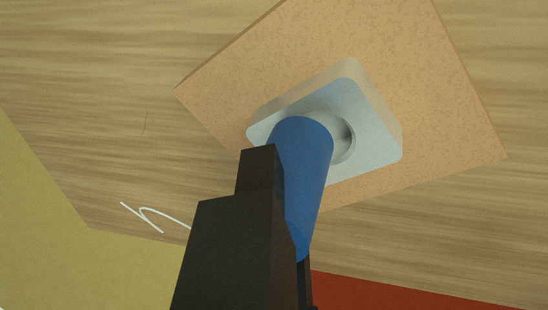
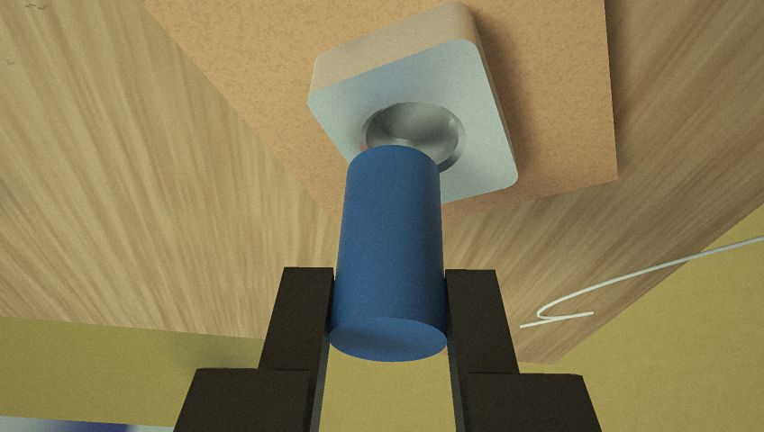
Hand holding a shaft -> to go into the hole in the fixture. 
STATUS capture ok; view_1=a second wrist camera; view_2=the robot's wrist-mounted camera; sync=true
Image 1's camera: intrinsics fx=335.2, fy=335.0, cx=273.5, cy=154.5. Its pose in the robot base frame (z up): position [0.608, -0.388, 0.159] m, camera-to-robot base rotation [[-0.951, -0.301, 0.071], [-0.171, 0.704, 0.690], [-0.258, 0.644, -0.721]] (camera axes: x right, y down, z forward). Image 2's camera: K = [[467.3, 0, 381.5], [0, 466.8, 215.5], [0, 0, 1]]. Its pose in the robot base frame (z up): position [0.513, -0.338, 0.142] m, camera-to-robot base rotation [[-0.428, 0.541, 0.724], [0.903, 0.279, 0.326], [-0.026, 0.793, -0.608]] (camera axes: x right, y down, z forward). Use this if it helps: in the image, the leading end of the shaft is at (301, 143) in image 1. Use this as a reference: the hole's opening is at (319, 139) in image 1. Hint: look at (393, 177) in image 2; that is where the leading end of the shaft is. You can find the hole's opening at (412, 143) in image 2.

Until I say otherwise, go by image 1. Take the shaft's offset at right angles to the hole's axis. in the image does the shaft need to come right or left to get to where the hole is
right

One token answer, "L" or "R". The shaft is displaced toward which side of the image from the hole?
L
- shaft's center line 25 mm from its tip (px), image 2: (390, 246)

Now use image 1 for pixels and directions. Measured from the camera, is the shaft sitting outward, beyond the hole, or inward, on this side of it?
Inward
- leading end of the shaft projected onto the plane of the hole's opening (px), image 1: (305, 130)
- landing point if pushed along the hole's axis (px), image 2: (393, 156)
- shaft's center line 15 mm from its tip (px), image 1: (293, 165)
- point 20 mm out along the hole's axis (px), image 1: (312, 168)
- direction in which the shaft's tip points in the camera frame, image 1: [0.28, -0.63, 0.72]
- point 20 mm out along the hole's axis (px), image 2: (413, 192)
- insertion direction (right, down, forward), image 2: [0.03, -0.79, 0.61]
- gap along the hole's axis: 9.3 mm

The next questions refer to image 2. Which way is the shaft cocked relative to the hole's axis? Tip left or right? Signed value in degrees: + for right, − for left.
1

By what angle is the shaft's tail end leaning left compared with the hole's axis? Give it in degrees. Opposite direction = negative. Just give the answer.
1
